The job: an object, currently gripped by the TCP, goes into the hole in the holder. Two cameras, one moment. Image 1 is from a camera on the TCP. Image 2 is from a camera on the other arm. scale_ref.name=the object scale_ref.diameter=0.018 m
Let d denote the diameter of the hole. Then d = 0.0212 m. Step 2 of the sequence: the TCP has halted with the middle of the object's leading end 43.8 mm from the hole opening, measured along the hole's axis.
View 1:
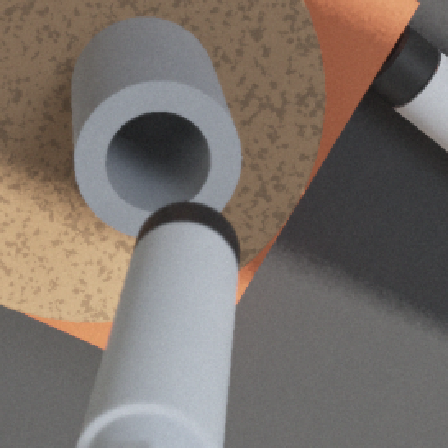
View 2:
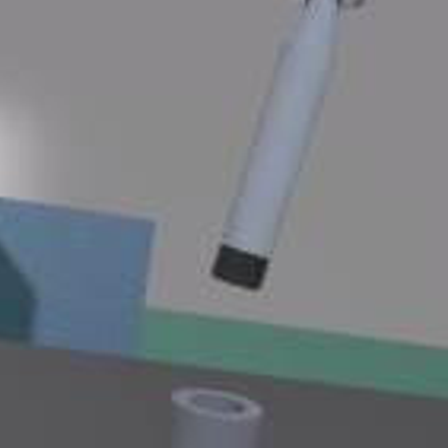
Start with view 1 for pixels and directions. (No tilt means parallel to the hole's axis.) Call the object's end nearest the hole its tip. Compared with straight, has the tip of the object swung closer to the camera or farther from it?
farther
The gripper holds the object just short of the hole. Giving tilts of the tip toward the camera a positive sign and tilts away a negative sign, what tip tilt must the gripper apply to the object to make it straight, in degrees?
+5°
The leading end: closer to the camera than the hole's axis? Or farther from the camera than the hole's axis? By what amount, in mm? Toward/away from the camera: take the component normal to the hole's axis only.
0.5 mm farther
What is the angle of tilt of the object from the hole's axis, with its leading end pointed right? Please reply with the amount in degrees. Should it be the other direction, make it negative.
8
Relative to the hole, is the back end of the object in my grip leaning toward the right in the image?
No
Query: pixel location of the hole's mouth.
[158, 162]
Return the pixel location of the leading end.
[187, 249]
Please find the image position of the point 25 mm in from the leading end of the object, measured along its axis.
[177, 304]
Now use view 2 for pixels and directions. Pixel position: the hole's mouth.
[216, 403]
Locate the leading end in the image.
[234, 283]
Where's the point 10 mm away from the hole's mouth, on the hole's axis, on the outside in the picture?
[221, 377]
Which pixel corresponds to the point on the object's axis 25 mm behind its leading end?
[257, 212]
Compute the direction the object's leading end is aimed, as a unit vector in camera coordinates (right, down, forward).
[-0.29, 0.93, 0.24]
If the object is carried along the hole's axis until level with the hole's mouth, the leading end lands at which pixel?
[213, 404]
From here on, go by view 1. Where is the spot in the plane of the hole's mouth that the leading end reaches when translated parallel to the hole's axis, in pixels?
[168, 162]
